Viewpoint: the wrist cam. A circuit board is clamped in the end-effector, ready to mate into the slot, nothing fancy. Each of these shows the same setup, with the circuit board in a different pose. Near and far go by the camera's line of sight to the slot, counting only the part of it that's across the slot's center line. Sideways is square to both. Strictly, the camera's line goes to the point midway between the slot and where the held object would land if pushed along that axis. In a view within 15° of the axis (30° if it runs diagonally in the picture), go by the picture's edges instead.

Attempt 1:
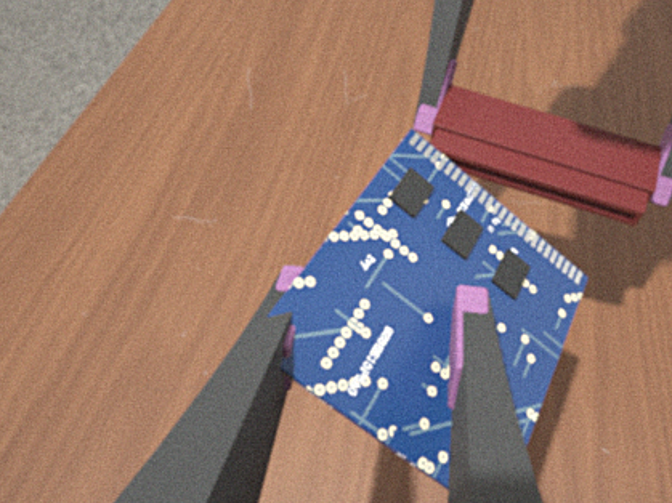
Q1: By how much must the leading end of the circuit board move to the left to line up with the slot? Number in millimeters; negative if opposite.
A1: -6.0
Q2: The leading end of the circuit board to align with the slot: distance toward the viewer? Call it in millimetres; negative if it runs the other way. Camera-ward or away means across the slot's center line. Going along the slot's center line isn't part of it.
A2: -15.7
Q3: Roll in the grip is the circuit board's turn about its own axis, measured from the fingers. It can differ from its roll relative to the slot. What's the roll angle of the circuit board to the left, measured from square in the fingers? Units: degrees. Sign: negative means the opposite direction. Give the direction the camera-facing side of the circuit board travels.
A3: -26
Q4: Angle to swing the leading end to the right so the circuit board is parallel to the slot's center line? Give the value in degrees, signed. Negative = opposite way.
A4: -8

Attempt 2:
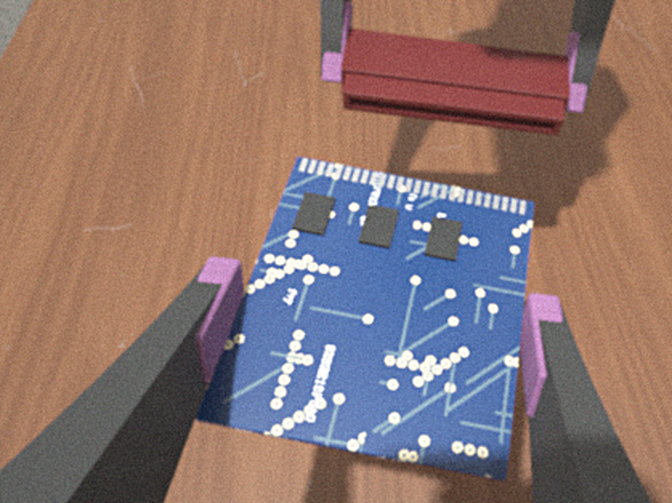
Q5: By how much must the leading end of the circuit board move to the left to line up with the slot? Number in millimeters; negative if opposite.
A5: -7.6
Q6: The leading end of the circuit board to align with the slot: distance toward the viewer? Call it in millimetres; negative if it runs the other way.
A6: -10.9
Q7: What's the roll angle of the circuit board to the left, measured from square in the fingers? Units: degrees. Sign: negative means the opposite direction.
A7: 0
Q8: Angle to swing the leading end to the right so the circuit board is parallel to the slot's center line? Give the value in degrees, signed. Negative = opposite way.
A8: -5

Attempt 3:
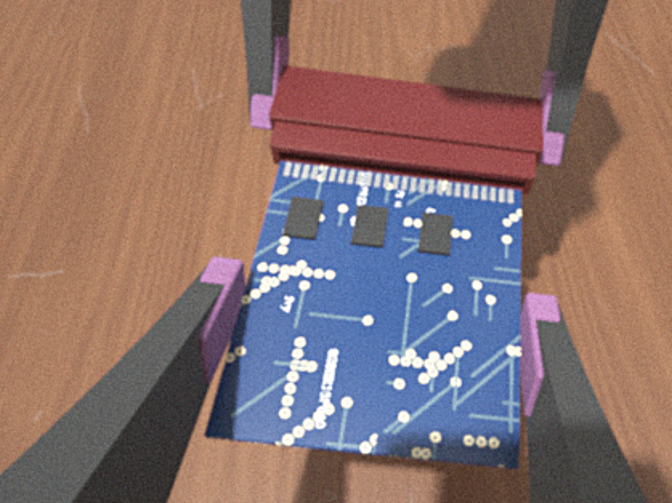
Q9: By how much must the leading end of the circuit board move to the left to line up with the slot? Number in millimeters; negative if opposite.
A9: 0.0
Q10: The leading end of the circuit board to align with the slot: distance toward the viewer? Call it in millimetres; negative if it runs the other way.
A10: 0.0
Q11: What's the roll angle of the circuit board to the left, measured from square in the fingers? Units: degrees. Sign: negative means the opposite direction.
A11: 0
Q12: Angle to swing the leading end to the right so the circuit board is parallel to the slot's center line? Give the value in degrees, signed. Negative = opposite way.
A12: 0

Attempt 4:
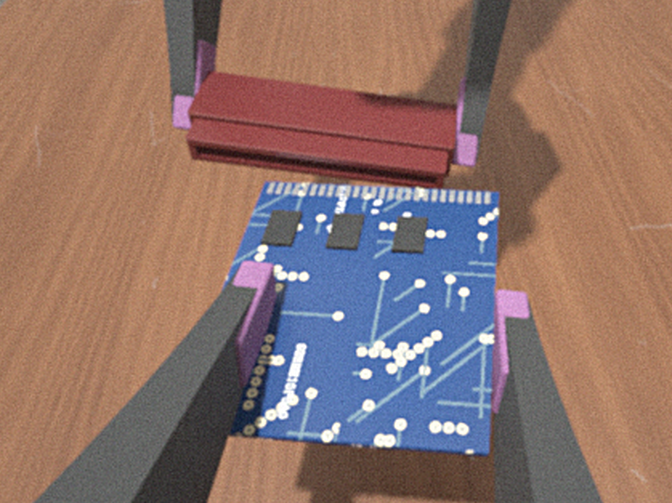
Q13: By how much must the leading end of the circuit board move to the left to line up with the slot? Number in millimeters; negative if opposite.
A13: 15.3
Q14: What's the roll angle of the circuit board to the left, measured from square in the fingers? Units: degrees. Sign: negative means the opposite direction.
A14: 7
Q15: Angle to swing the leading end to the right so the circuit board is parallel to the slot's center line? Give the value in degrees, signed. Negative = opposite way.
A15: -2

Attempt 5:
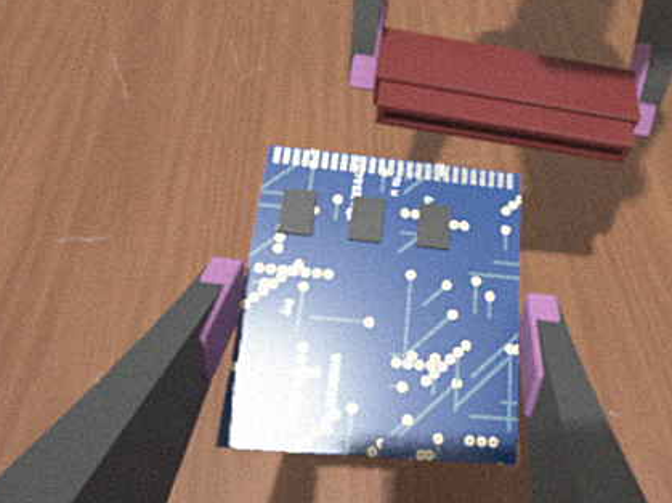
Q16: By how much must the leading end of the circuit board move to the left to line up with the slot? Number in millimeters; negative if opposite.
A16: -23.5
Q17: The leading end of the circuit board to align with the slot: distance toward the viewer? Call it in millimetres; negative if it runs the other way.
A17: -2.3
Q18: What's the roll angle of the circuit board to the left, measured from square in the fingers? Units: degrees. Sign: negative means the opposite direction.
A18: -3

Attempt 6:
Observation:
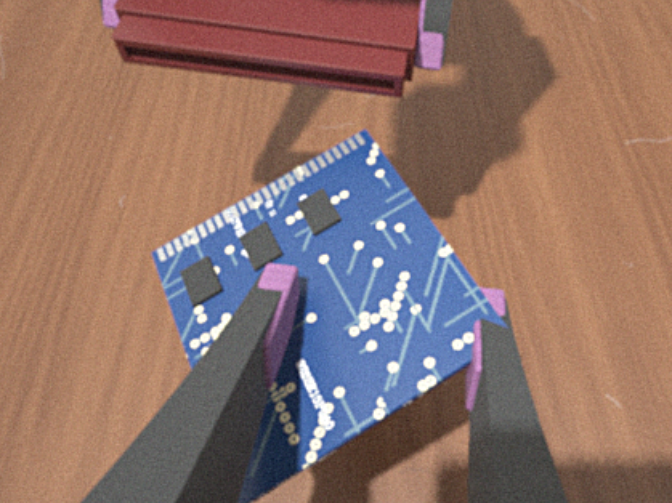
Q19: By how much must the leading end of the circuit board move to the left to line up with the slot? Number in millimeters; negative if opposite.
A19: 7.5
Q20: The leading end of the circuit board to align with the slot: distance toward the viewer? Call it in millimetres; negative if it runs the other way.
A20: 18.9
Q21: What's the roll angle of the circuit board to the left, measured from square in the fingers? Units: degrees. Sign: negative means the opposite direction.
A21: 20
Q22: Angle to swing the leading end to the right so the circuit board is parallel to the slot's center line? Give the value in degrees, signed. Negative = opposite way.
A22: 28

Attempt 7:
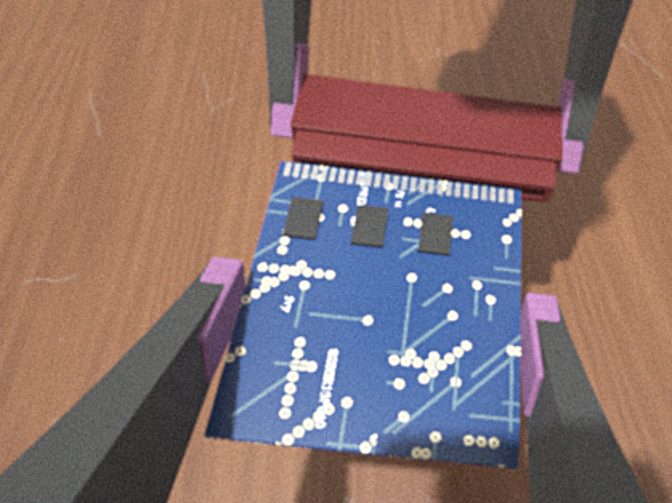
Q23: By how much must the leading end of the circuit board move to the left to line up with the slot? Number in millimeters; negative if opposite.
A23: -4.9
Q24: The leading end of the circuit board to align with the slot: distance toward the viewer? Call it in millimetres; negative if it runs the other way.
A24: -0.9
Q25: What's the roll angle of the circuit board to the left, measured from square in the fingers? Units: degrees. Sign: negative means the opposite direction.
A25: 0
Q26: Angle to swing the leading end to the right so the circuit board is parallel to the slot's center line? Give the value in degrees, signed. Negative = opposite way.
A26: 0

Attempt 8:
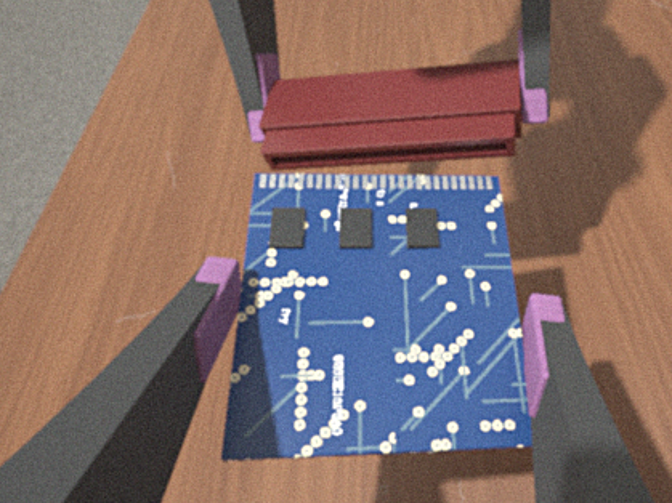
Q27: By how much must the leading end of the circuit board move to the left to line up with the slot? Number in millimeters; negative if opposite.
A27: -0.6
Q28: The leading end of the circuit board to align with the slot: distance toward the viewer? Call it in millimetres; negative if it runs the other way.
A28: -0.4
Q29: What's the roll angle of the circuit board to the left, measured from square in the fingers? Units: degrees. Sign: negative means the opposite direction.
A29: 0
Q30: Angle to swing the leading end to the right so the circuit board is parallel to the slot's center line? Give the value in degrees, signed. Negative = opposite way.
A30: 8
